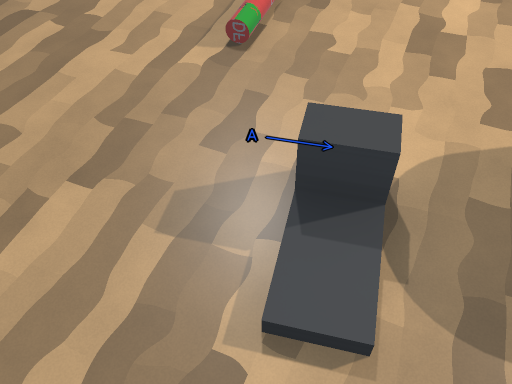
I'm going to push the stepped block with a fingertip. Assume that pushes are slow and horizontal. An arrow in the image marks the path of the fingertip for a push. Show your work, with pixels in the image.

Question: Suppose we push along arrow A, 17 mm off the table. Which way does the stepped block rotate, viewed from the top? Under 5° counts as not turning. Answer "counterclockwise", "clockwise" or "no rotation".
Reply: Center of mass: (338, 199)
Path: (266, 137) to (331, 147)
Looking along the push, its line passes 26 mm left of the center of mass.
Pushing on the left turns it clockwise.
Answer: clockwise
